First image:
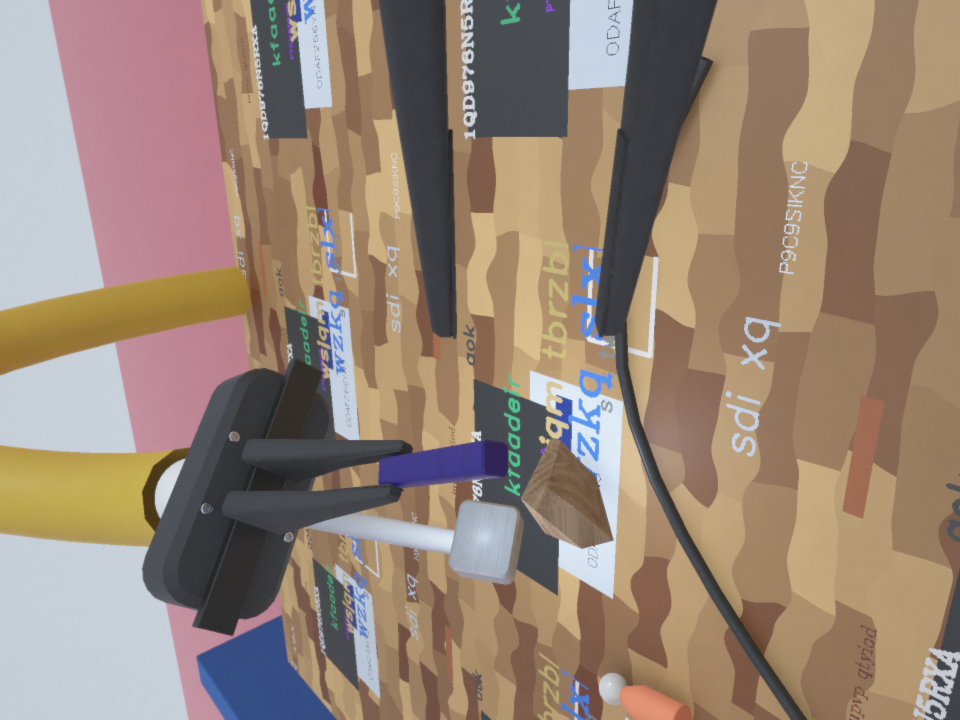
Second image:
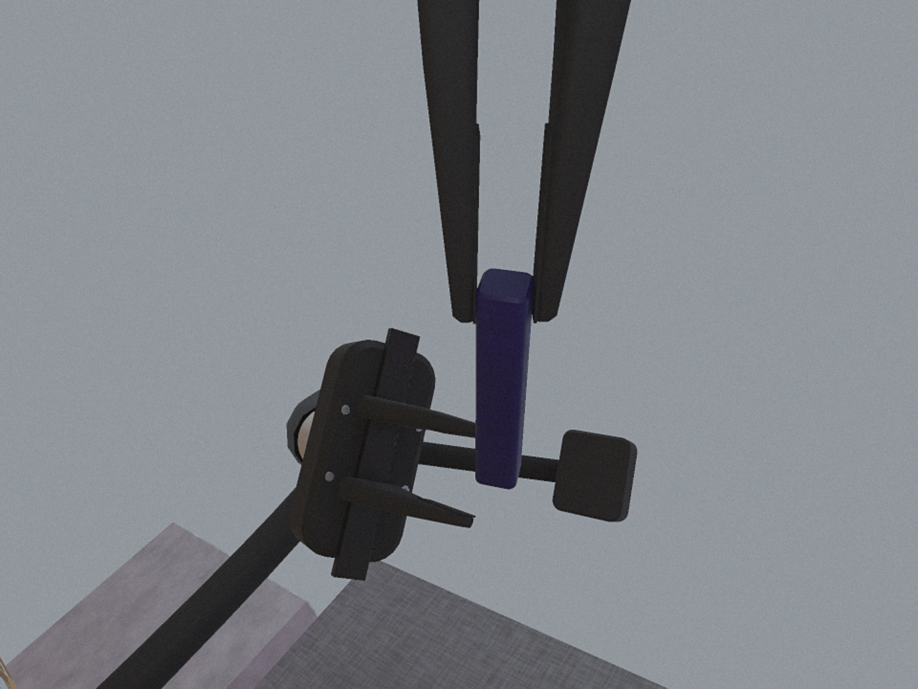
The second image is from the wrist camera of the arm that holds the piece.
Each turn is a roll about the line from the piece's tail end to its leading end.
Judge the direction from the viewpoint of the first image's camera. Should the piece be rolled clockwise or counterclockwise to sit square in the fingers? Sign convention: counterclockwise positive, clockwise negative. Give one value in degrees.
-15

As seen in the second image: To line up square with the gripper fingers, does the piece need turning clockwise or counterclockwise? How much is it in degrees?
15° counterclockwise

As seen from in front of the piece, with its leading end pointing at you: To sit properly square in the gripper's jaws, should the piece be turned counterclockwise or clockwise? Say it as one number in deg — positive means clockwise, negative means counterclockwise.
15

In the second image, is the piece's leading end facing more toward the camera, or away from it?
away

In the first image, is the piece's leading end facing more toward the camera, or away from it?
toward

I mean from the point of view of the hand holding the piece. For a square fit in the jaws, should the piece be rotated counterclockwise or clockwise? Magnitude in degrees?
15° counterclockwise
